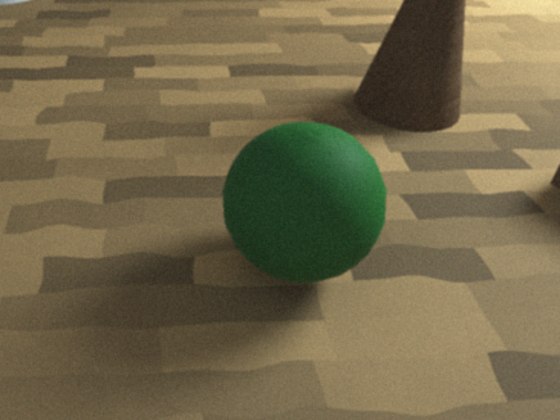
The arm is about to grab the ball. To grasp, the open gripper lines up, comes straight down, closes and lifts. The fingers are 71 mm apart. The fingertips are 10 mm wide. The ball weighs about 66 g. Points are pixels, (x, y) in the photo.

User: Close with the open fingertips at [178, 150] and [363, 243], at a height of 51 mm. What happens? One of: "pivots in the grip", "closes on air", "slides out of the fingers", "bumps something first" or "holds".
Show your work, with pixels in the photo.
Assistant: Way in: clear.
Between the pads: nothing. They close 4 mm to the side of it.
Answer: closes on air
